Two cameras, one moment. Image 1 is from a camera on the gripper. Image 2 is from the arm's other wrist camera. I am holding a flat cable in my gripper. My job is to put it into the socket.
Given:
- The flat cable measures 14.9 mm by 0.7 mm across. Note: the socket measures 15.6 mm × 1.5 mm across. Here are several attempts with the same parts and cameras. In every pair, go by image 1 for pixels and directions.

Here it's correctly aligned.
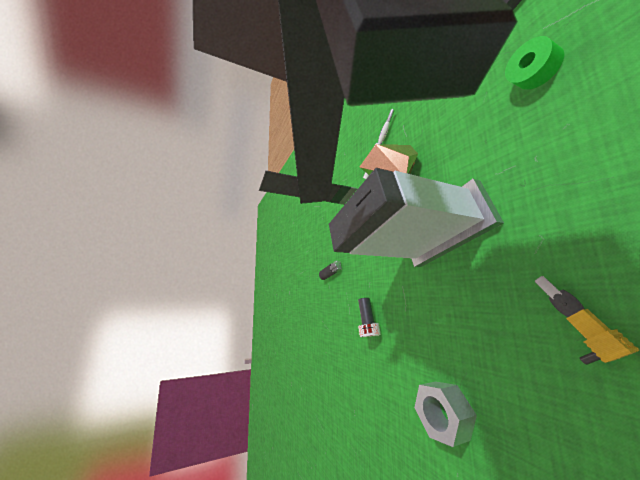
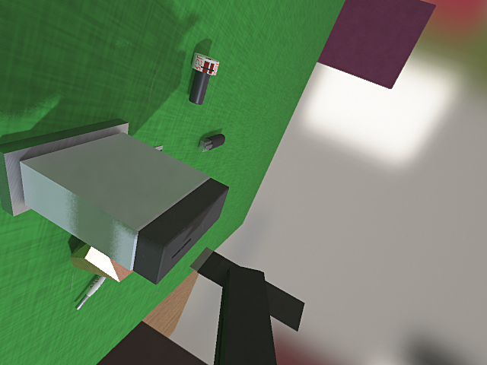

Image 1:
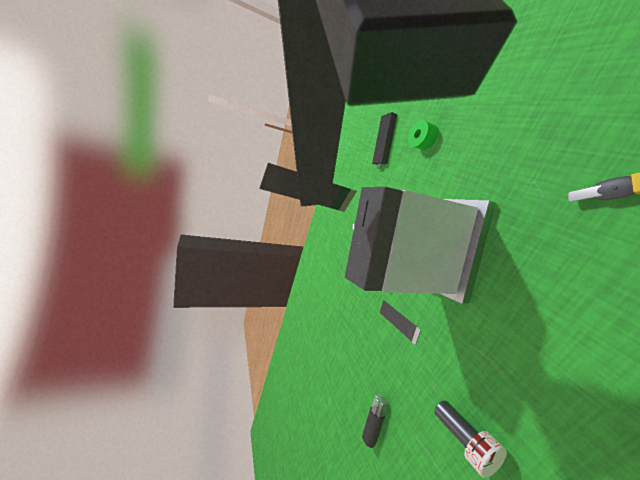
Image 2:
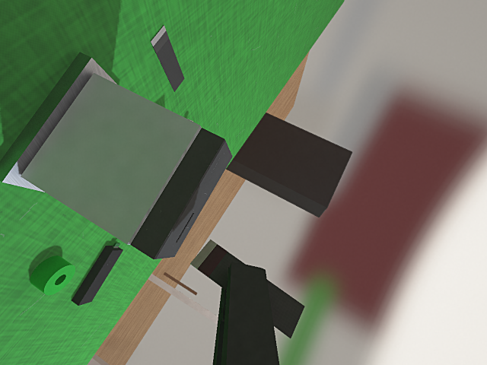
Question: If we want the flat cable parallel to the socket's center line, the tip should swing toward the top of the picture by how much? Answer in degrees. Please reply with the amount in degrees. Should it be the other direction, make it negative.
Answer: +5

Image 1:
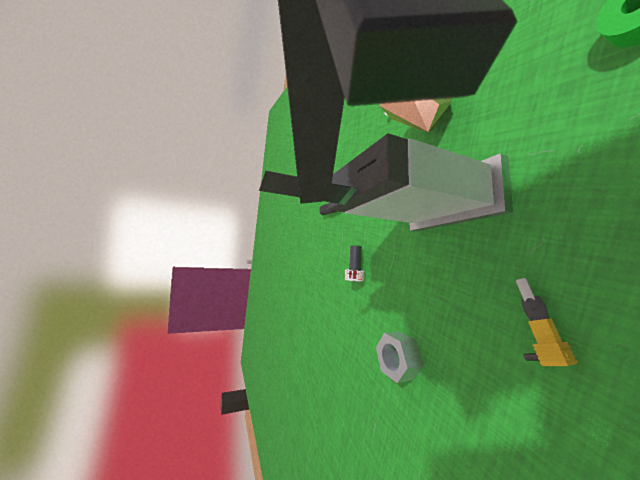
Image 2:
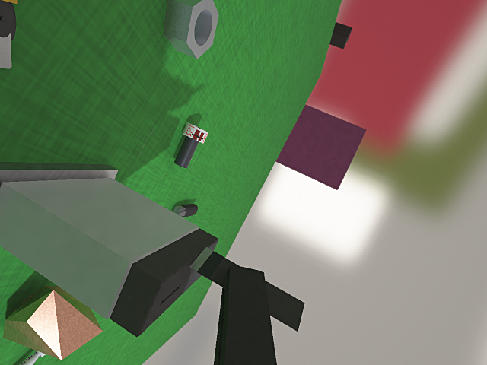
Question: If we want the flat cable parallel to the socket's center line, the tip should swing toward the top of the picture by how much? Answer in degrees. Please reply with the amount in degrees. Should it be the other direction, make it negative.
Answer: 0
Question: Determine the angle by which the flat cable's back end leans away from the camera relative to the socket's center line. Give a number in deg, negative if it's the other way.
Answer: 0

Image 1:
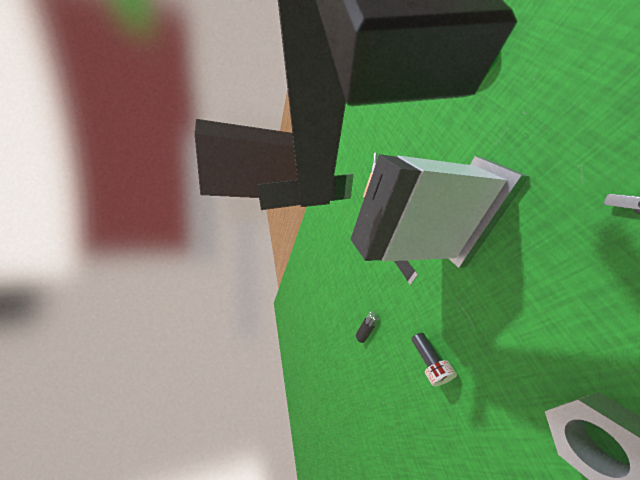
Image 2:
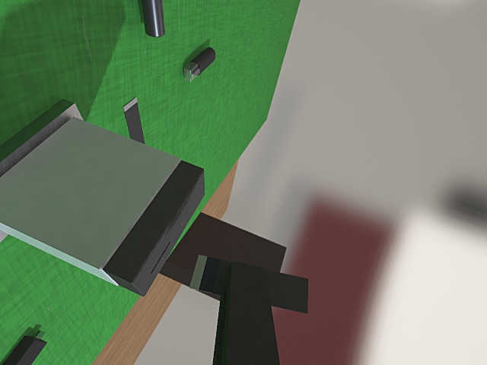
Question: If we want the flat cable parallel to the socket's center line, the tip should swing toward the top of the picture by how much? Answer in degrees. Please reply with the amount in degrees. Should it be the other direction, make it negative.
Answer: -10
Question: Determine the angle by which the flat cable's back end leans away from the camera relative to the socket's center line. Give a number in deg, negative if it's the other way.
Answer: +6

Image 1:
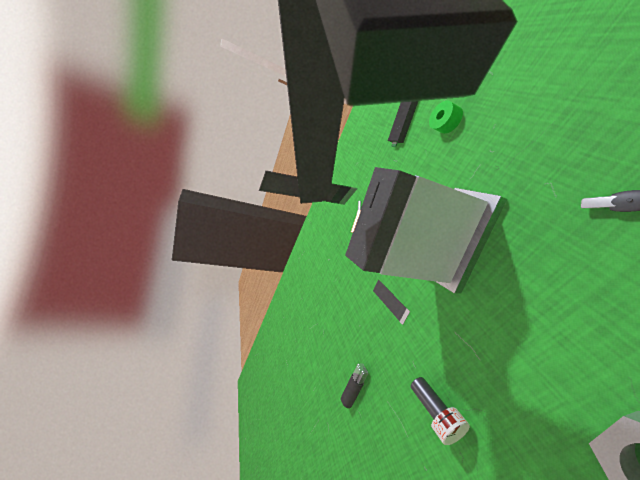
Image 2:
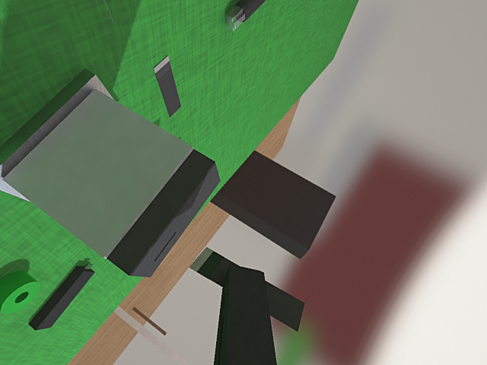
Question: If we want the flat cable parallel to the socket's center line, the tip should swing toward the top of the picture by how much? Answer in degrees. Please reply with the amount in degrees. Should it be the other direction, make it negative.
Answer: -5

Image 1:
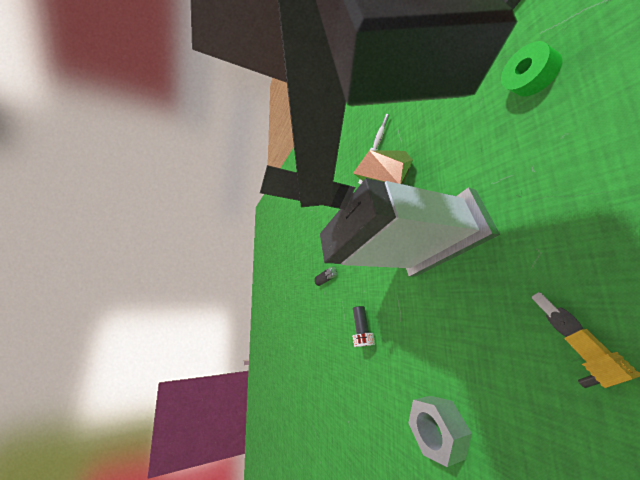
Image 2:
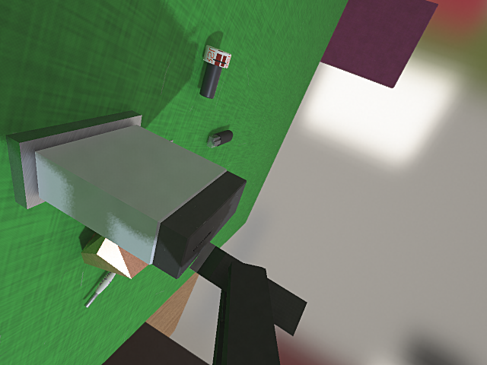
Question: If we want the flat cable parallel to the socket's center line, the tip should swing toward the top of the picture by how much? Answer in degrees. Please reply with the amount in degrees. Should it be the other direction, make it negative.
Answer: +2
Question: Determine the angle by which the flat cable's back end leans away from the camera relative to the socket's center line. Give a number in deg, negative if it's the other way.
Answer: -2
